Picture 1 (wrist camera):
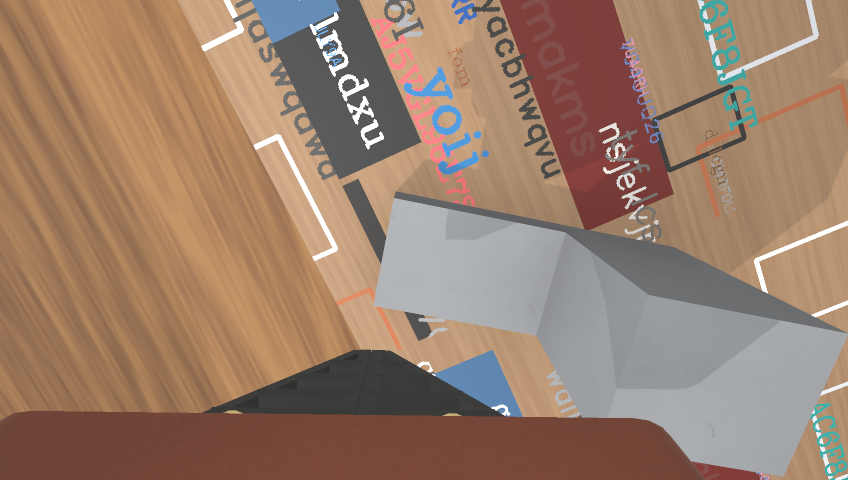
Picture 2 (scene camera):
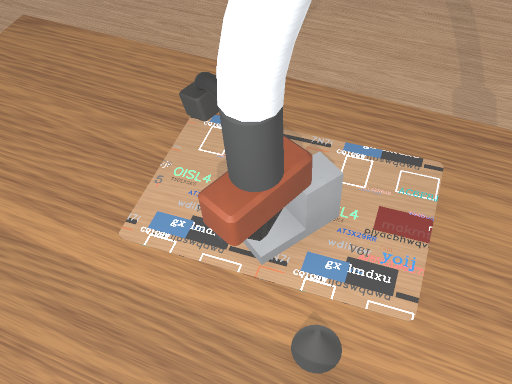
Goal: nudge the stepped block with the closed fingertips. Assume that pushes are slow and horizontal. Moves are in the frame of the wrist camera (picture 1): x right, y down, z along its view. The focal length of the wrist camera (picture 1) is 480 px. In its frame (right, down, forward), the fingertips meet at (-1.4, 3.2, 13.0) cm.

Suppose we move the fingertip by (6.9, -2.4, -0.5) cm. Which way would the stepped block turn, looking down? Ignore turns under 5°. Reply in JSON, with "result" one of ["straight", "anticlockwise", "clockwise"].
{"result": "clockwise"}

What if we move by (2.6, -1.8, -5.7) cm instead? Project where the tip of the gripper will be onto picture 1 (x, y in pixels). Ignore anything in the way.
(502, 335)

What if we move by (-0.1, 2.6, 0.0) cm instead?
(367, 455)

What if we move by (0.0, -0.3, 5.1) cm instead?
(386, 317)

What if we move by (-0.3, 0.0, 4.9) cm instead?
(376, 326)

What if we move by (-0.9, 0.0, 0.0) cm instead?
(338, 358)

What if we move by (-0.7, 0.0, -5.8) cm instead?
(283, 454)
